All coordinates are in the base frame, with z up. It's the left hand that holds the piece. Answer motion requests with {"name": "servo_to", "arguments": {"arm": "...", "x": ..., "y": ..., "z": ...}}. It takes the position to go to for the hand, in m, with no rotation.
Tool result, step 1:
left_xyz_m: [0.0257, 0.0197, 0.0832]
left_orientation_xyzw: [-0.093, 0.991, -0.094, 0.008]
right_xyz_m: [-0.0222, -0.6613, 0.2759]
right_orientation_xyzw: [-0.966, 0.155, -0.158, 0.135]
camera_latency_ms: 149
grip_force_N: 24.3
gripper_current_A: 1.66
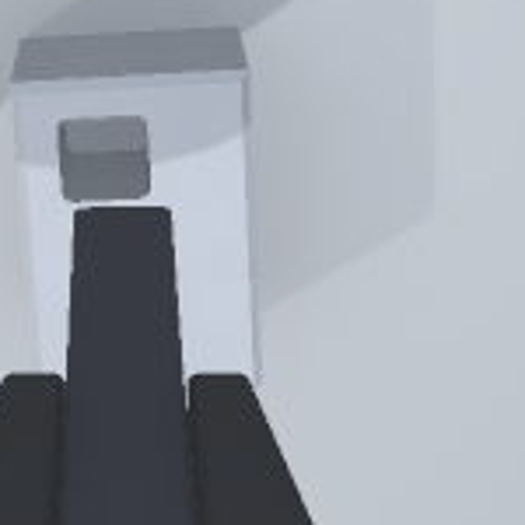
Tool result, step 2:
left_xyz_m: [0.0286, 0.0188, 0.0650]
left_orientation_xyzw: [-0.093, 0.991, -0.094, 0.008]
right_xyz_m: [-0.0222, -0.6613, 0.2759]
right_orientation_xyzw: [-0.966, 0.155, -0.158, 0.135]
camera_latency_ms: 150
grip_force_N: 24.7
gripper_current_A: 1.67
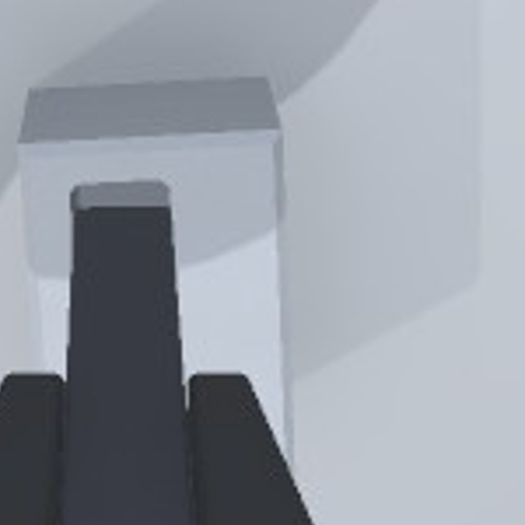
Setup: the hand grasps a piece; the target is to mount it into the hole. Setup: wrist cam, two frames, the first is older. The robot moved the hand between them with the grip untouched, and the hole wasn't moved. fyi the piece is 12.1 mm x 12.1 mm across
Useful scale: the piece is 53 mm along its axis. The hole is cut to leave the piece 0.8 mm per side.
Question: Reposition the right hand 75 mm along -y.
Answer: {"name": "servo_to", "arguments": {"arm": "right", "x": -0.0222, "y": -0.7363, "z": 0.2759}}
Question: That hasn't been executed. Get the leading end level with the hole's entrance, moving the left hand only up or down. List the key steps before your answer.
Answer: Now at [0.0286, 0.0188, 0.0650]
Move by [0.0000, 0.0000, -0.0158]
x: 0.0286 + 0.0000 = 0.0286
y: 0.0188 + 0.0000 = 0.0188
z: 0.0650 - 0.0158 = 0.0492
=> {"name": "servo_to", "arguments": {"arm": "left", "x": 0.0286, "y": 0.0188, "z": 0.0492}}
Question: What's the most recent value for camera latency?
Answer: 150 ms
